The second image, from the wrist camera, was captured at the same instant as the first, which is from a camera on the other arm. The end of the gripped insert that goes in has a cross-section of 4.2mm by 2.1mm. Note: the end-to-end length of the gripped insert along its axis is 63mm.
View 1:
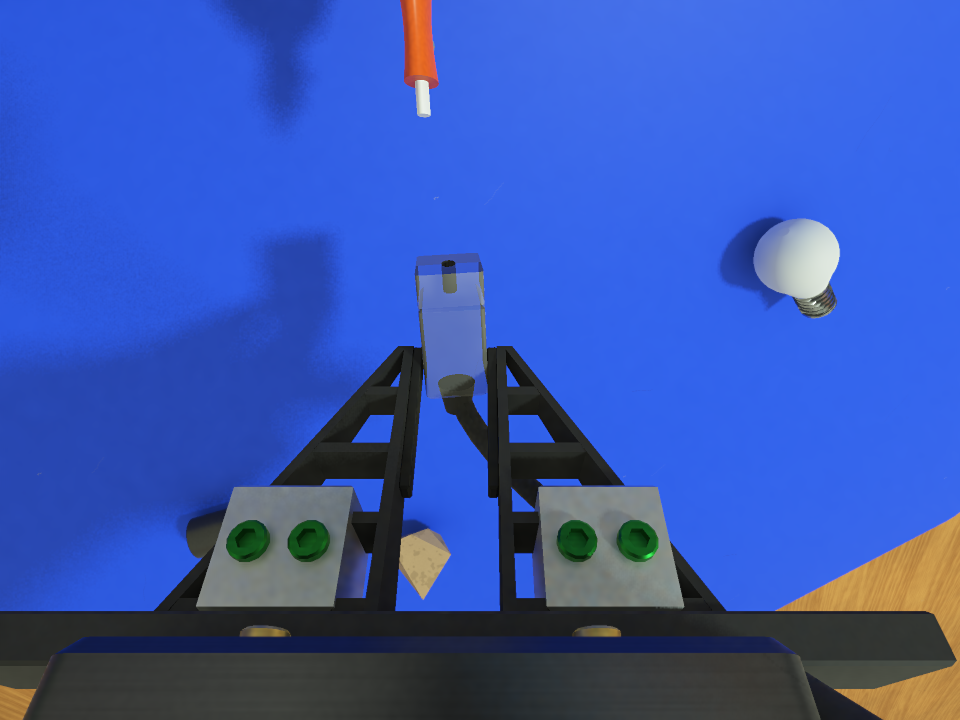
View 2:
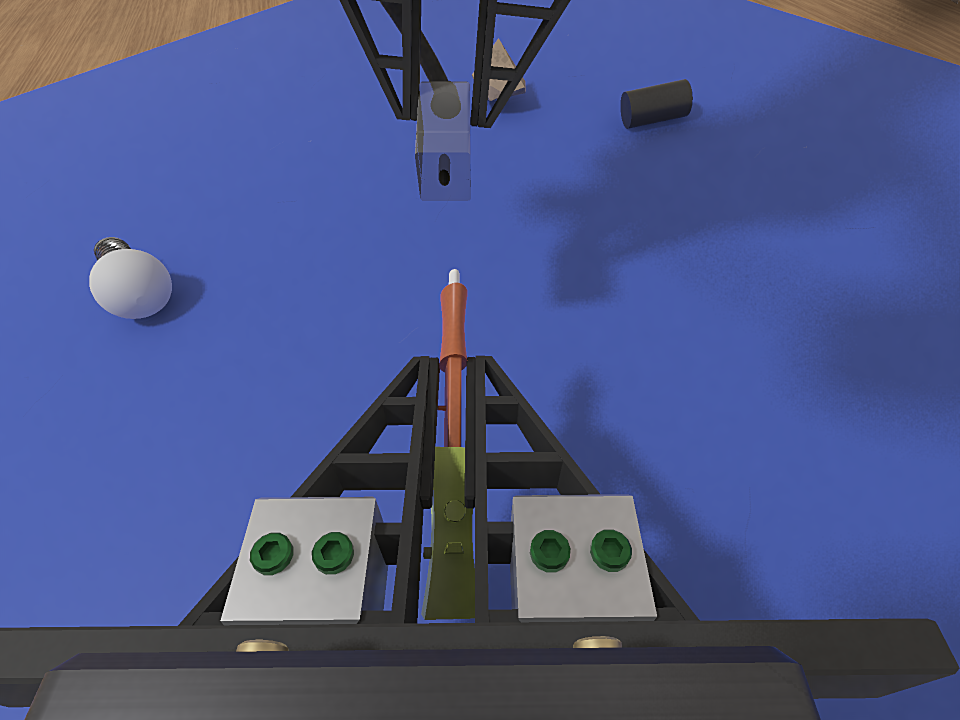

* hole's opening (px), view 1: [448, 263]
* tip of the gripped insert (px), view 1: [424, 115]
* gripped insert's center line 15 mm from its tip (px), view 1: [416, 11]
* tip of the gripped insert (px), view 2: [454, 274]
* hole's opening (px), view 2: [444, 177]
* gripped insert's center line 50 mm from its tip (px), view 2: [451, 532]
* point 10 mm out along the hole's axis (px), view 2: [443, 212]
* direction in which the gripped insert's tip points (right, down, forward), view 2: [-0.01, -0.94, 0.34]
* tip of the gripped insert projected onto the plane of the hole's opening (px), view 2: [455, 186]
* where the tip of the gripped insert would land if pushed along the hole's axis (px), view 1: [435, 260]
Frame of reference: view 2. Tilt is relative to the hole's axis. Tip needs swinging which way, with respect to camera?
Away from the camera.
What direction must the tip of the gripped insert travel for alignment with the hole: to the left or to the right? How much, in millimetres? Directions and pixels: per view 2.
left, 2.4 mm
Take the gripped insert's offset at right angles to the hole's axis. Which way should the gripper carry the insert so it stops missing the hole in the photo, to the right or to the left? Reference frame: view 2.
It should carry it to the left.
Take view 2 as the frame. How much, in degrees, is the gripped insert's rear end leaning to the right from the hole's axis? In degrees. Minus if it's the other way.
0
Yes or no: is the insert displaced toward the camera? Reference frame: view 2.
No
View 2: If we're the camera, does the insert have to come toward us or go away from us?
toward us
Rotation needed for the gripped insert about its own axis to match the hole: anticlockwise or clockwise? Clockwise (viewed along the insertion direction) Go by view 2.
anticlockwise
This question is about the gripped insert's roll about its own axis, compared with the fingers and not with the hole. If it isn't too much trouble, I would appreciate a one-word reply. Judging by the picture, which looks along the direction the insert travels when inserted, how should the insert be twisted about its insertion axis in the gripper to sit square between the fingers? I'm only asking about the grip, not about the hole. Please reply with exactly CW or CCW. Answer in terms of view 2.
CCW
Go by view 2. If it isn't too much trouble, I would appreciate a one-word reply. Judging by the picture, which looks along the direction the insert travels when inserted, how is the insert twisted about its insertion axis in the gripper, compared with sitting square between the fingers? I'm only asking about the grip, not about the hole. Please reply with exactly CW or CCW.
CW
